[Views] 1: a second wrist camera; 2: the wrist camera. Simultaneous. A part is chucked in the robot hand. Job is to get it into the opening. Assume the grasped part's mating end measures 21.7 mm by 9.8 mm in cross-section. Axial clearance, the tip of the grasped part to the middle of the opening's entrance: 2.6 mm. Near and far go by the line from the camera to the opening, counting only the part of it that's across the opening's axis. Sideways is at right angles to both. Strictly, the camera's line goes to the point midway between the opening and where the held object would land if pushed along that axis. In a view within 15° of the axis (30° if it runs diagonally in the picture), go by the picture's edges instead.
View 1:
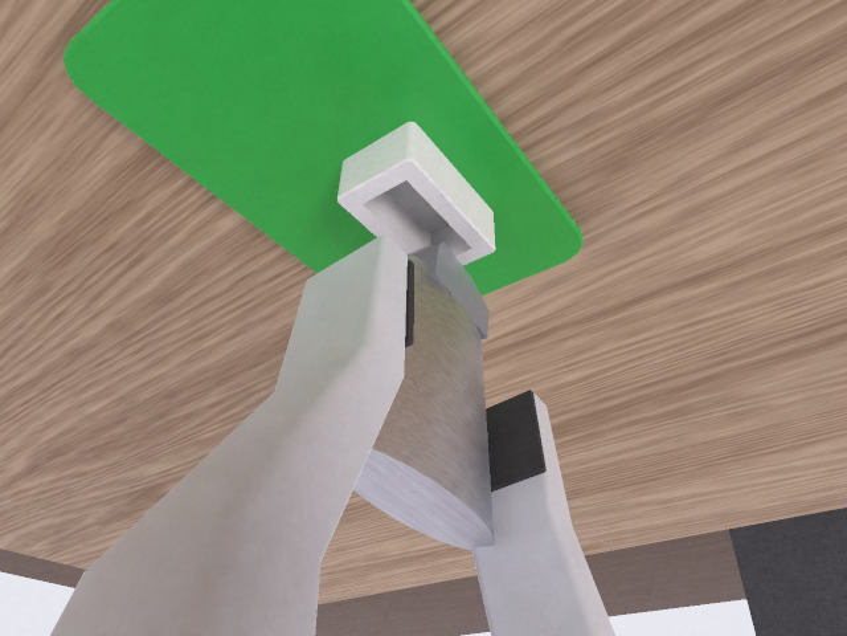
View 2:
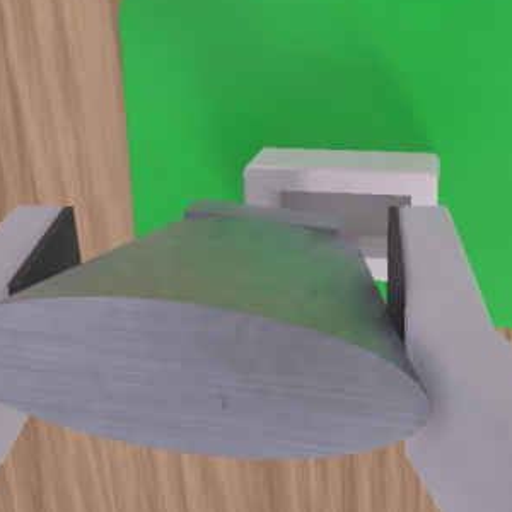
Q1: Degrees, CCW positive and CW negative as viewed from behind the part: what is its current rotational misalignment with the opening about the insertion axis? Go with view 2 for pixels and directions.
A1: -5.7°
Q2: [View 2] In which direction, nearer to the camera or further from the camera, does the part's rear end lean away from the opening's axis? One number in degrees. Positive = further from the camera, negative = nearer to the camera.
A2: -5.1
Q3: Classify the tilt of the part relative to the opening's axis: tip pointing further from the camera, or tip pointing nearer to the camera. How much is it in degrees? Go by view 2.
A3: 5.1 degrees further
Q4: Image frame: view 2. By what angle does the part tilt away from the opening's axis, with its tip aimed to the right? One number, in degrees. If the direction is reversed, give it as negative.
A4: -0.8
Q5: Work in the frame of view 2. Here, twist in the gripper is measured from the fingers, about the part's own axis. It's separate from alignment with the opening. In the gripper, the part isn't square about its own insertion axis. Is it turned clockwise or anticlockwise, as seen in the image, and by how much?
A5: clockwise, 6.1°
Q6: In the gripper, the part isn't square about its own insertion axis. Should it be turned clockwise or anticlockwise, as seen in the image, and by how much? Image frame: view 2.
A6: anticlockwise, 6.1°
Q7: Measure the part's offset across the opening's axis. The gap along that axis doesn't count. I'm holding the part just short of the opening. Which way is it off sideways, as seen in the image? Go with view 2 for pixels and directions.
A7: Left.
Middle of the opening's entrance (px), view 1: [419, 227]
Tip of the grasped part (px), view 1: [446, 263]
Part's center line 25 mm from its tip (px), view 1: [433, 366]
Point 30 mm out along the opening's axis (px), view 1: [414, 353]
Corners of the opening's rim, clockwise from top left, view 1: [362, 204], [406, 180], [472, 248], [430, 267]
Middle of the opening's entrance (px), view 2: [338, 225]
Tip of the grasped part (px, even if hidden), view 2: [273, 227]
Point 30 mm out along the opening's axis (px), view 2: [302, 310]
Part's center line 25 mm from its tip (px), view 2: [239, 283]
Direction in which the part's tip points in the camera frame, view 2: [0.07, -0.20, 0.98]
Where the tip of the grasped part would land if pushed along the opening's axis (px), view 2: [277, 221]
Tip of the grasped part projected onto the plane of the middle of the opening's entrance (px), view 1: [446, 254]
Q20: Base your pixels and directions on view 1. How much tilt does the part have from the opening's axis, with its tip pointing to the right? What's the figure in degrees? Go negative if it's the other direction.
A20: +5.2
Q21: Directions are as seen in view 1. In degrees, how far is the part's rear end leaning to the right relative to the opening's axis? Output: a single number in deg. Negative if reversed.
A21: -5.2
